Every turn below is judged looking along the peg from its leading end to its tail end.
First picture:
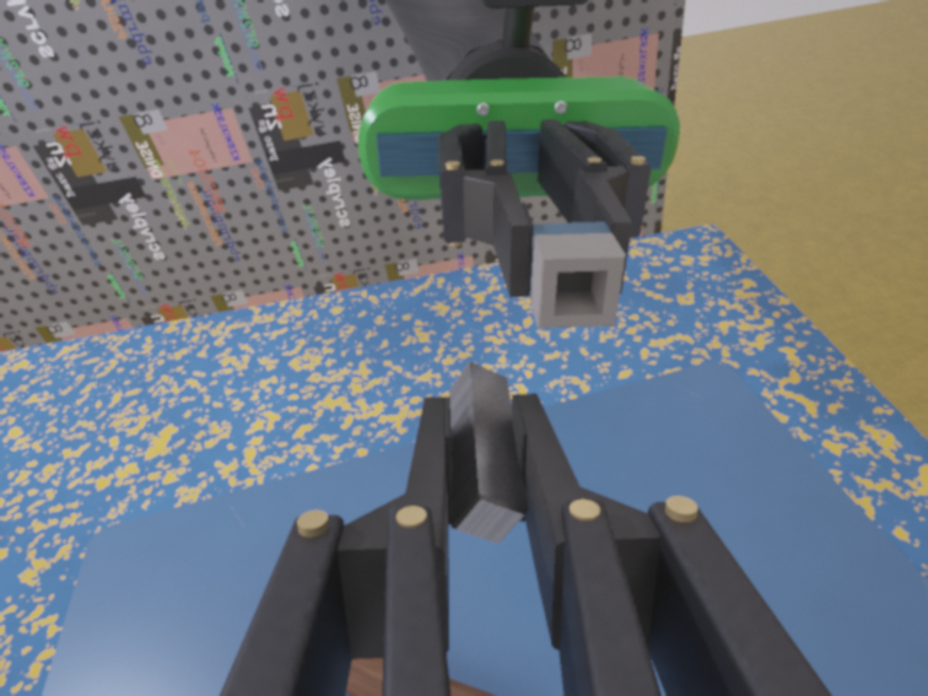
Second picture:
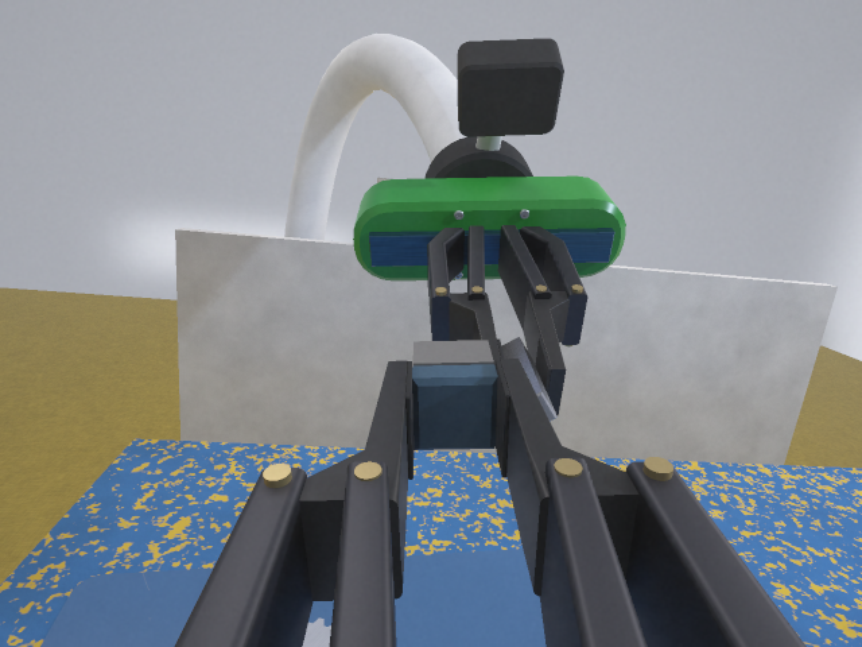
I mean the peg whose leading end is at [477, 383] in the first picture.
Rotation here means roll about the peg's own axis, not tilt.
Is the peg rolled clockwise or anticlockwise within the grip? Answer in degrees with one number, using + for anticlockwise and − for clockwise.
30
